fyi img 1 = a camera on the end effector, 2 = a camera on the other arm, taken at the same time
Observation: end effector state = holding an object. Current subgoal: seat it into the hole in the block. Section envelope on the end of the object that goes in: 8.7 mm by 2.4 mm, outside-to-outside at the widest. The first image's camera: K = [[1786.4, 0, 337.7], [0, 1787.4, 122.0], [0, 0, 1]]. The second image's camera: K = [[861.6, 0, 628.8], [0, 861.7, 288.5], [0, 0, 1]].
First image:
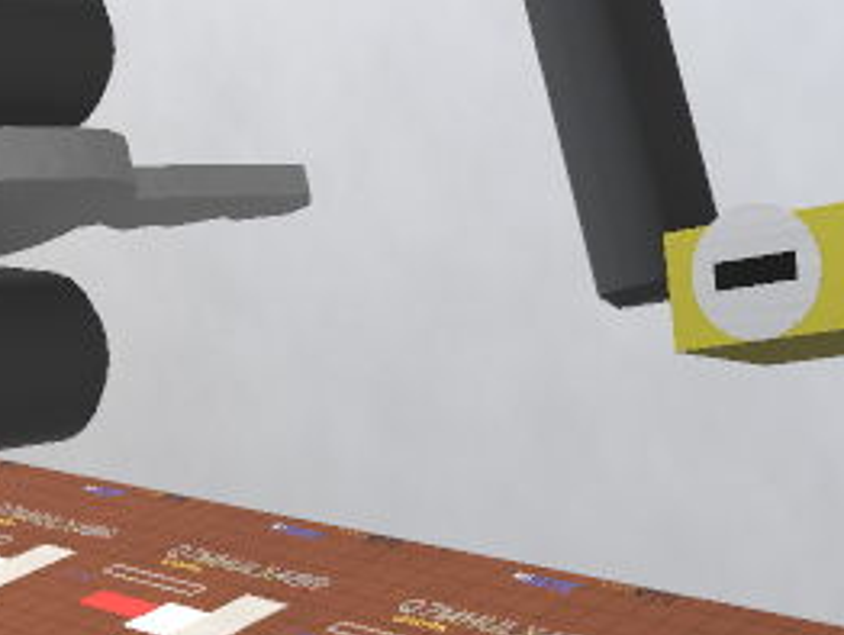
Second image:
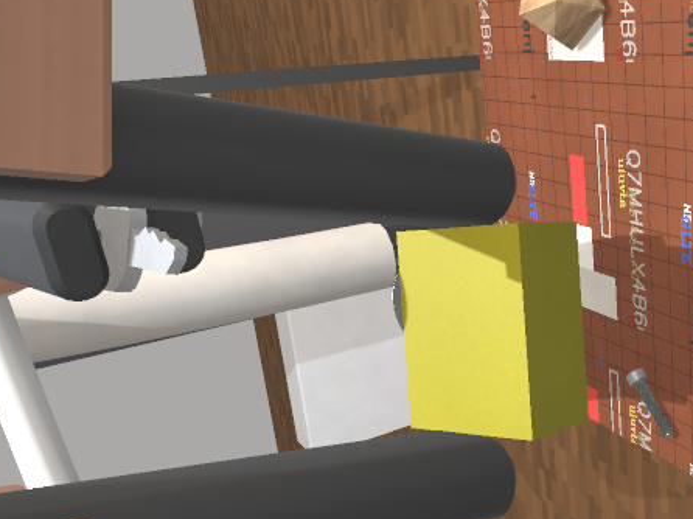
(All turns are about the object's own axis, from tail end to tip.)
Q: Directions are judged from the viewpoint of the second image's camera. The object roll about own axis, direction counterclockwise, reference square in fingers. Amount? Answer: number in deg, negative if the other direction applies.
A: -20
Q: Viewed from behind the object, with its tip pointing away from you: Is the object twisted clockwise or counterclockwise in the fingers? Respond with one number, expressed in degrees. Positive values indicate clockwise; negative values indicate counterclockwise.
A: -20
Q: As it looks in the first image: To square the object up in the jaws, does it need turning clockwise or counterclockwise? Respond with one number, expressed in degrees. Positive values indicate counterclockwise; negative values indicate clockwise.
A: -20
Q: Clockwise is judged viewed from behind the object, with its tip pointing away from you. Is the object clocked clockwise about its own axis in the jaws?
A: no
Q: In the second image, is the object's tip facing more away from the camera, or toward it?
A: toward
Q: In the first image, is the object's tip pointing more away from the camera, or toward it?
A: away
